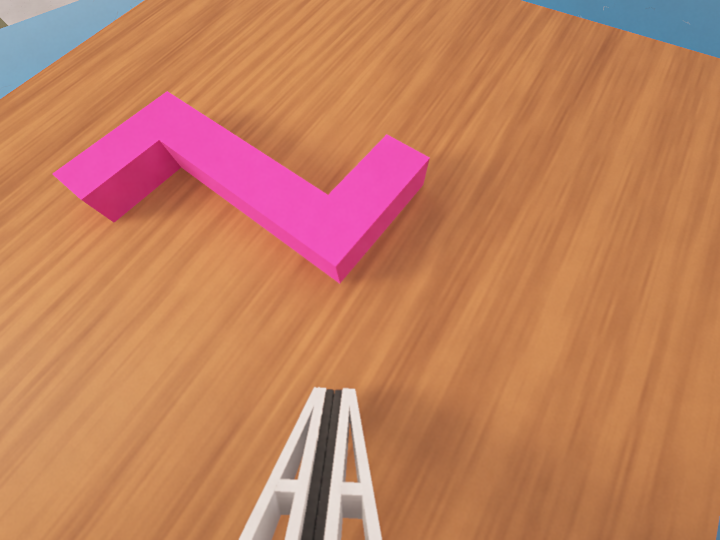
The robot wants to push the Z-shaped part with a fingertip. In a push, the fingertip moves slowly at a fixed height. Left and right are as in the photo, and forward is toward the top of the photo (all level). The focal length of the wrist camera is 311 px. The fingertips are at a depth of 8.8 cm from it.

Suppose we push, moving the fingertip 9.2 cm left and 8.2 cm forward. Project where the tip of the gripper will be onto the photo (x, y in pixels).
[108, 170]

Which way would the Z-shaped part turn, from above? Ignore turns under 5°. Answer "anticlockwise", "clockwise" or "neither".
clockwise
